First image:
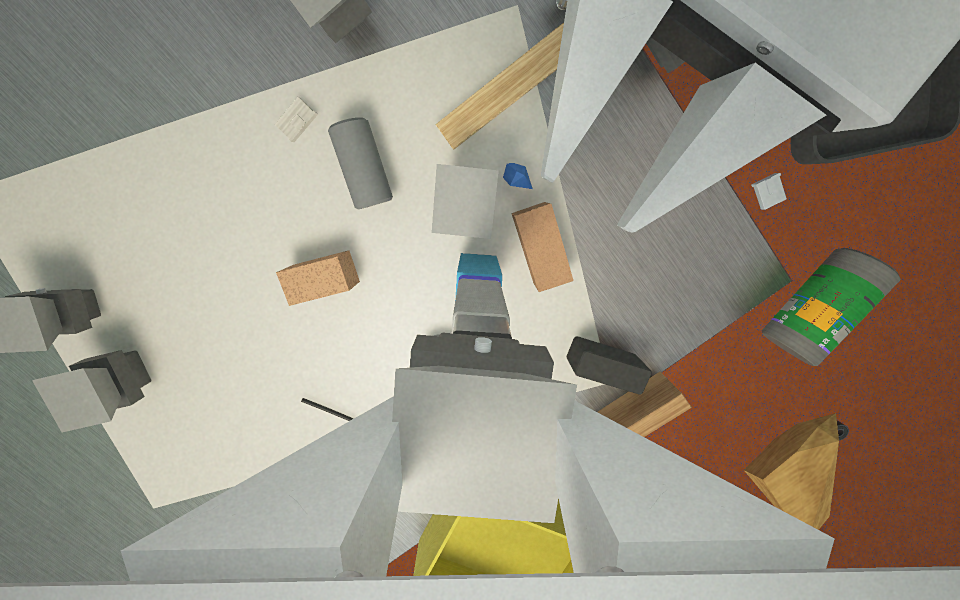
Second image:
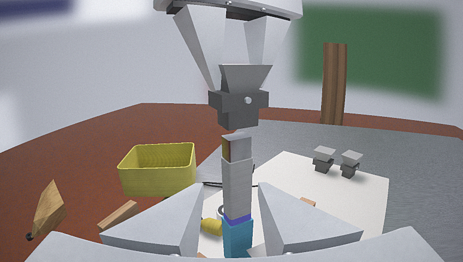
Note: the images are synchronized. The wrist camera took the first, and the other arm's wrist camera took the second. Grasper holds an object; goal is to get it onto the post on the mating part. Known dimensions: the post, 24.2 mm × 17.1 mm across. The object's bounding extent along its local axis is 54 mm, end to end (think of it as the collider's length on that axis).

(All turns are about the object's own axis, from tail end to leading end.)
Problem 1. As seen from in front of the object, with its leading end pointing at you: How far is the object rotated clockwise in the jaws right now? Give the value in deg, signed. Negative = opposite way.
-7
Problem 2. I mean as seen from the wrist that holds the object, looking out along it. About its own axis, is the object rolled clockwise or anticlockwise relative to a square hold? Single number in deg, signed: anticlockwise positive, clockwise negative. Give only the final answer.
-7
